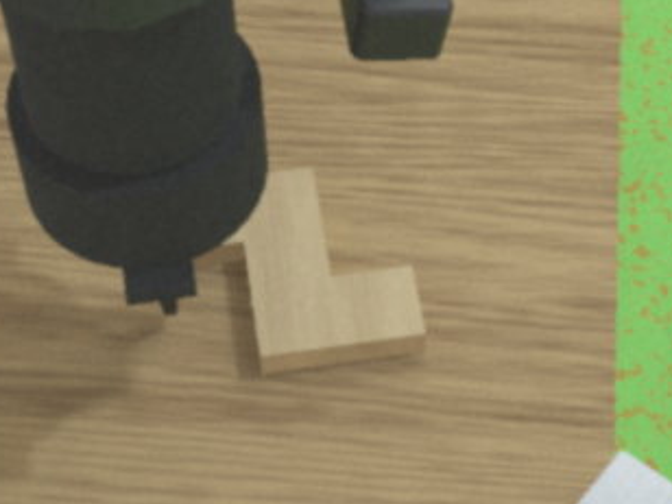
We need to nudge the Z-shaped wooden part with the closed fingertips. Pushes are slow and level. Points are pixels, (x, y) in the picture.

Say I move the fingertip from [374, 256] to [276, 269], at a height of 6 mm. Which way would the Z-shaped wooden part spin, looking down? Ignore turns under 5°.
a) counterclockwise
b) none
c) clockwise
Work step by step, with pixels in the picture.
In the picture, it goes mostly left.
The center of mass is at [288, 268].
The push's line passes through the center of mass.
Pushing left, through the center of mass, slides it with almost no turn.
Answer: b
